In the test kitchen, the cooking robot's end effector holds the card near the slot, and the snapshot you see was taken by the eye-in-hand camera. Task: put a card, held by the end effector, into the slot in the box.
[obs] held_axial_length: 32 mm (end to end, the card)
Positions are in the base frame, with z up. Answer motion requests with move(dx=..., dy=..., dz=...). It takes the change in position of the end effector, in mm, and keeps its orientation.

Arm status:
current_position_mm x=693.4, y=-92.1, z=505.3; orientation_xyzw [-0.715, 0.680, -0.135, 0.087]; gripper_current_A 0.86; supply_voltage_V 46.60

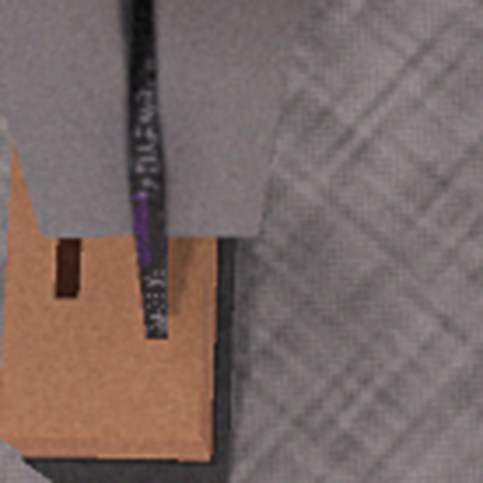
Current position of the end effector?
x=693.4, y=-92.1, z=505.3
